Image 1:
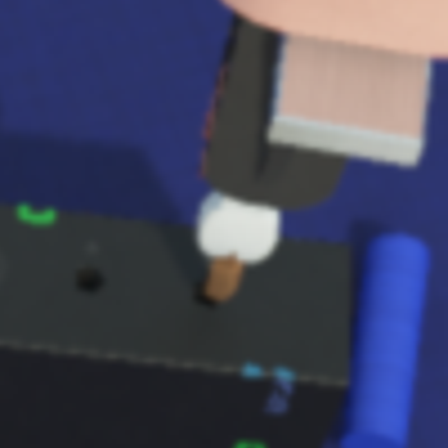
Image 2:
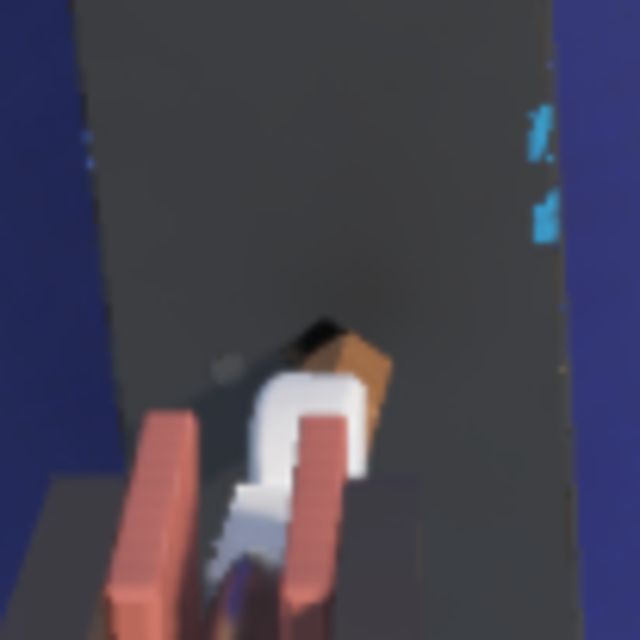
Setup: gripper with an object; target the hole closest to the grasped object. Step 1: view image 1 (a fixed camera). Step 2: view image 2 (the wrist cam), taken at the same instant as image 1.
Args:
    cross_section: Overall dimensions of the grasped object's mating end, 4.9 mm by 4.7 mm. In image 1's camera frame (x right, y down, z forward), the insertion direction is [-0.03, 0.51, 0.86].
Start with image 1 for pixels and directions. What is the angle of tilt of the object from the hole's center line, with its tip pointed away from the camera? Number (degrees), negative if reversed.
-3.4

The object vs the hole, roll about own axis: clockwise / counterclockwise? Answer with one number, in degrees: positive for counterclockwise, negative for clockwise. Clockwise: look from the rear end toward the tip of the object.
-3.8

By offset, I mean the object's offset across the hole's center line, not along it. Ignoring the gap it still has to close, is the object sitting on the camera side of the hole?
Yes

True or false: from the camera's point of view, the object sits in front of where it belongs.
True

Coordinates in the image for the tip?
(219, 288)

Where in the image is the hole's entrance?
(207, 292)

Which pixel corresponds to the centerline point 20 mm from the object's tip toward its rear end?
(238, 221)

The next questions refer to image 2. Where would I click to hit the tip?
(349, 372)

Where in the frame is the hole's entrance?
(326, 363)

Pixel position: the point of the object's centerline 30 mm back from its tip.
(283, 589)

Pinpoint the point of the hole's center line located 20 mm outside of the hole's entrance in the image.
(307, 494)

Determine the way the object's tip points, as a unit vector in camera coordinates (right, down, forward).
[0.06, -0.45, 0.89]

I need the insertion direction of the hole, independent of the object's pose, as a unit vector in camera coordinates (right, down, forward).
[0.00, -0.45, 0.89]

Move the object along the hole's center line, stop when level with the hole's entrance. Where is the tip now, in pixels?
(353, 343)

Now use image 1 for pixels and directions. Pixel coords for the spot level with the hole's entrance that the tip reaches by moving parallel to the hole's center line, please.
(214, 302)
